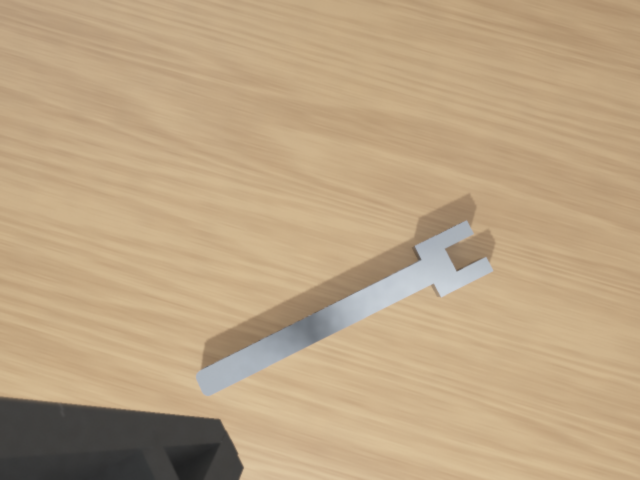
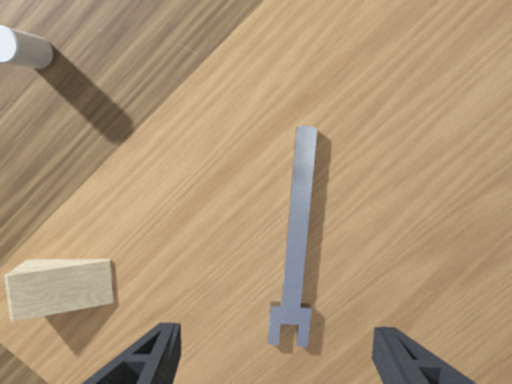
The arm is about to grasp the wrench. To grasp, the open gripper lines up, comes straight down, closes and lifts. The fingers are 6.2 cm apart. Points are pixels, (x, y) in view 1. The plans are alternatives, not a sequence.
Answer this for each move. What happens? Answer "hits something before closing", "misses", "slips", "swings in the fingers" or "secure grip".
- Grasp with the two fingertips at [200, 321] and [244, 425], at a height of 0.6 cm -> secure grip
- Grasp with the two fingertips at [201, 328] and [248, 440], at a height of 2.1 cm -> misses
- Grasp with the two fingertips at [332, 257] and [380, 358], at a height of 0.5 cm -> secure grip
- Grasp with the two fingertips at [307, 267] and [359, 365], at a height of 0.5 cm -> secure grip
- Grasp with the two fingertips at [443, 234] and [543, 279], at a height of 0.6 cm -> hits something before closing
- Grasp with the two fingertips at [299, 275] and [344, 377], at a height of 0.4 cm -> secure grip
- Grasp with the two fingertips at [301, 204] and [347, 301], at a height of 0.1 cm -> hits something before closing
